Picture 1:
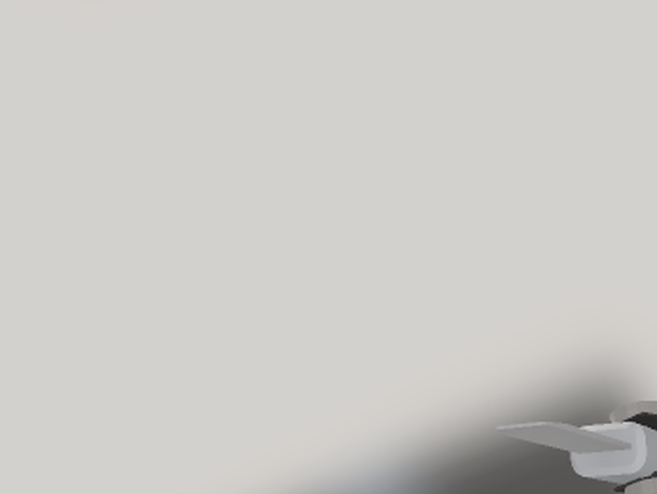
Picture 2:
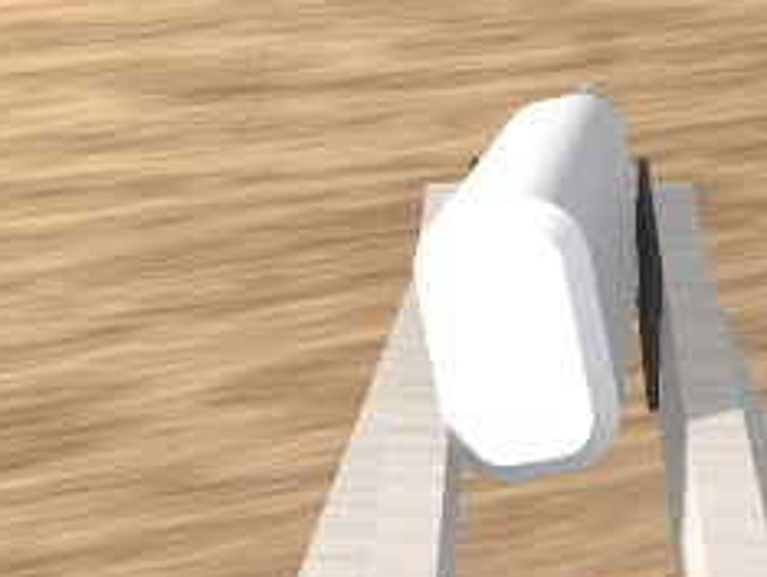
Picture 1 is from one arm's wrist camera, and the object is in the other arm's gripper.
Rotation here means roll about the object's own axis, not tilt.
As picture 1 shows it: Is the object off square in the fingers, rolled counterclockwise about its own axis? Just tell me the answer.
no

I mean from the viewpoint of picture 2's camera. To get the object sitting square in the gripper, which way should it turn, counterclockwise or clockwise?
clockwise

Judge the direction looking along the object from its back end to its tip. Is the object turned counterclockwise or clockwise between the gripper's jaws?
counterclockwise
